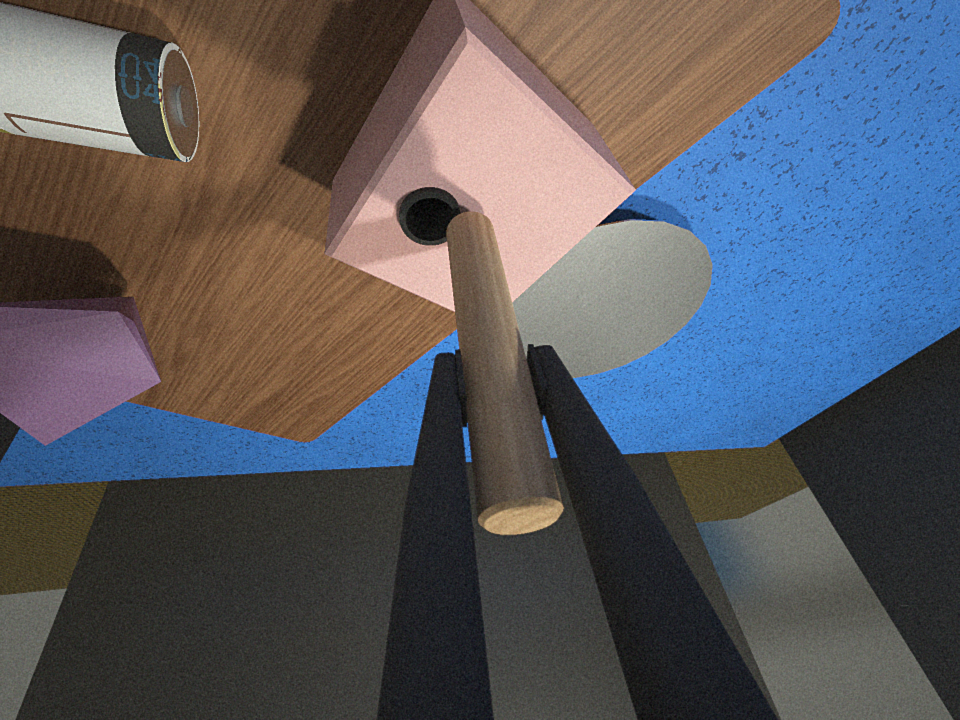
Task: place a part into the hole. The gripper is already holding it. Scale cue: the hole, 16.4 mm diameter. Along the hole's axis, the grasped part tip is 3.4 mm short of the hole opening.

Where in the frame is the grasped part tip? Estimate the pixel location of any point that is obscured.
x=470, y=231
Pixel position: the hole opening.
x=430, y=220
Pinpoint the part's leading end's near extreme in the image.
x=467, y=213
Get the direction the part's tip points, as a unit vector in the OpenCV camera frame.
[-0.11, -0.75, 0.66]
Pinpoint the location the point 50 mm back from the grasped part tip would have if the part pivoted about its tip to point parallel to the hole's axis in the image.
x=494, y=348
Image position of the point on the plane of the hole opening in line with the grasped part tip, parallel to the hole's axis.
x=468, y=225
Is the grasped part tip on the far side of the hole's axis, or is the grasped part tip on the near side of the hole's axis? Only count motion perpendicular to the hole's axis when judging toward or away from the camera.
Far side
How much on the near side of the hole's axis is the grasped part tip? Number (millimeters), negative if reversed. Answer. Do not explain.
-4.4
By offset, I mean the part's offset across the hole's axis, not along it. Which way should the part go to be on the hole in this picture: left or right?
left
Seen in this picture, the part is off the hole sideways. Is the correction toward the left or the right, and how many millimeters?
Toward the left, 12.1 mm
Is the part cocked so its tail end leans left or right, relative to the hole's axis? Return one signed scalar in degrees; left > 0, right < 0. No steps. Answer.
1
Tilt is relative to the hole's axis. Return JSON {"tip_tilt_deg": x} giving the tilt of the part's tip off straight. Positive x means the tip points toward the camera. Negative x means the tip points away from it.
{"tip_tilt_deg": -5}
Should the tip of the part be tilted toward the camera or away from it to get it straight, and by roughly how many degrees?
Toward the camera, 5°
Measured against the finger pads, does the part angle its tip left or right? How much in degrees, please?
0 degrees
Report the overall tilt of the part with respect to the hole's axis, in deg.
5 degrees
